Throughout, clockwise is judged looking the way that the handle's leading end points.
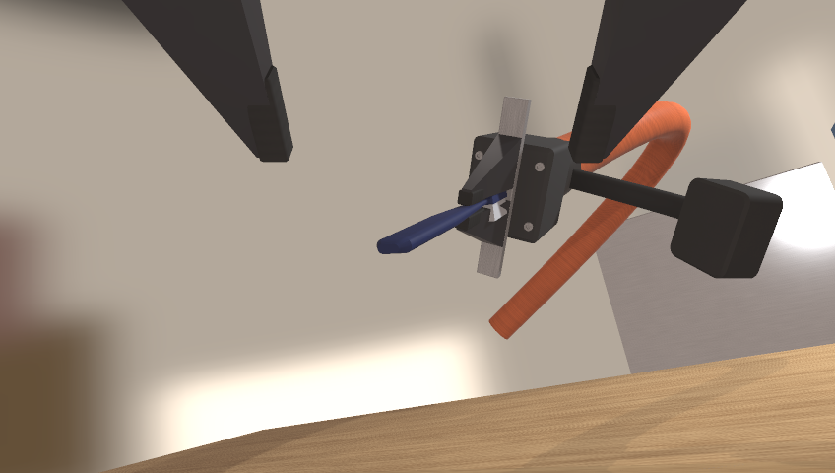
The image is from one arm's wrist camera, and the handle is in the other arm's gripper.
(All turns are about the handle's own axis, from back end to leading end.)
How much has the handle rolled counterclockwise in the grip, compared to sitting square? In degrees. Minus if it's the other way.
-18
